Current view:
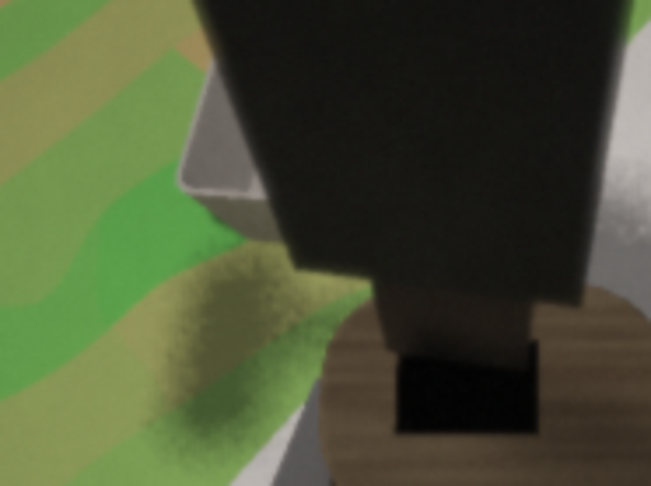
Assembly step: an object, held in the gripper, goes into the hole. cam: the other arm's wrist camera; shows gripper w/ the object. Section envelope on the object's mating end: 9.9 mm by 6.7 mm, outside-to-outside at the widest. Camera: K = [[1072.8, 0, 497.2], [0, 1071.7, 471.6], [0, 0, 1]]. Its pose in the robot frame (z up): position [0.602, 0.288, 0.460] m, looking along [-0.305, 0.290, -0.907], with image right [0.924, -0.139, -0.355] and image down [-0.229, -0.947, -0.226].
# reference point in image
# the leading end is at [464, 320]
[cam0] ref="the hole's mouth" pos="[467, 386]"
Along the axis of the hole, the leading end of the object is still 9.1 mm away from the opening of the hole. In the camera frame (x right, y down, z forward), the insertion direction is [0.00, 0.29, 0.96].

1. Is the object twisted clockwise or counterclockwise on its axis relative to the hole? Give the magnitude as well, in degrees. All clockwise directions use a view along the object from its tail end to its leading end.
clockwise, 8°
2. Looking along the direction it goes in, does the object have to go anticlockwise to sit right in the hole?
Yes
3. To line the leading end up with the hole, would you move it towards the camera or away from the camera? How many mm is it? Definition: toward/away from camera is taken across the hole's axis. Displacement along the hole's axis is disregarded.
towards, 1.4 mm
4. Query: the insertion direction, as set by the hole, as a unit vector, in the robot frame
[-0.36, 0.00, -0.93]
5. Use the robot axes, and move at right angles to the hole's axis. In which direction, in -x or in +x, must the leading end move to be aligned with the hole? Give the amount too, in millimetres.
-x, 0.2 mm
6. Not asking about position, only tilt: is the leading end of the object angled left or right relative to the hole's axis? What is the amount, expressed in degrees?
0°
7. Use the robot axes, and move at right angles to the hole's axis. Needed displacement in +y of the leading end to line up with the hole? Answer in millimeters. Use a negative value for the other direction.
-1.4
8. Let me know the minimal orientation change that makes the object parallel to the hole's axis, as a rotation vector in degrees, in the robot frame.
[0, 0, 0]
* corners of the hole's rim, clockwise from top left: [397, 338], [538, 338], [539, 435], [394, 435]
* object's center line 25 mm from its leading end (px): [449, 97]
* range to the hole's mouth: 8.4 cm
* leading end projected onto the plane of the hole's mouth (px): [467, 369]
